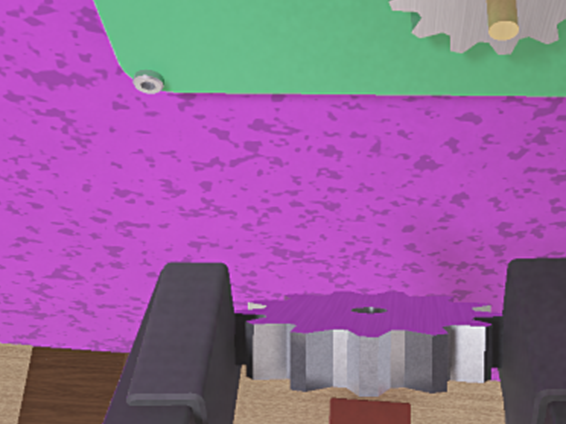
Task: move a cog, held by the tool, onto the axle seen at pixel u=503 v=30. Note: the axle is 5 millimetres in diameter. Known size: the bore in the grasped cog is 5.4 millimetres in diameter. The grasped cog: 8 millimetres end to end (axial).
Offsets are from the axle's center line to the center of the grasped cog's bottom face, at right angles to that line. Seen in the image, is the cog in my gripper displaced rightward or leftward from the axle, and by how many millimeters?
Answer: Leftward, 23 mm
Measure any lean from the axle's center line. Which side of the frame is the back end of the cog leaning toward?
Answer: Left
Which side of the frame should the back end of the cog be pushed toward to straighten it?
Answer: Right
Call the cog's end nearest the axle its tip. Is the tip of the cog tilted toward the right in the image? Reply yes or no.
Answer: yes
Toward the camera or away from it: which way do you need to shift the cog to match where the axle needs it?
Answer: Toward
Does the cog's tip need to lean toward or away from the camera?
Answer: It needs to lean away from the camera.
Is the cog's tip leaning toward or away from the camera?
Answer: It's leaning toward the camera.
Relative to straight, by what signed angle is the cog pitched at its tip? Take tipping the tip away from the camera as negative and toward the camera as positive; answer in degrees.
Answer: +31°
